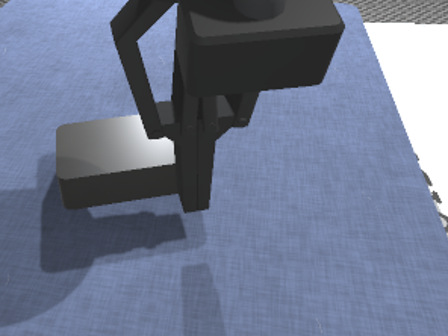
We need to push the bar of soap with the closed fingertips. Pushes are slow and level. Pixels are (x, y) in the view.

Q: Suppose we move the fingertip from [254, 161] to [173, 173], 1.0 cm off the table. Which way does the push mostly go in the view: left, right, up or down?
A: left

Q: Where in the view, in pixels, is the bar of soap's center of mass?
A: [125, 156]

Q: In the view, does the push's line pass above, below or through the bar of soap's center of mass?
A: Below it

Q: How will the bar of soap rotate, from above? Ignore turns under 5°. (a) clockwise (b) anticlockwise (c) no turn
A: a
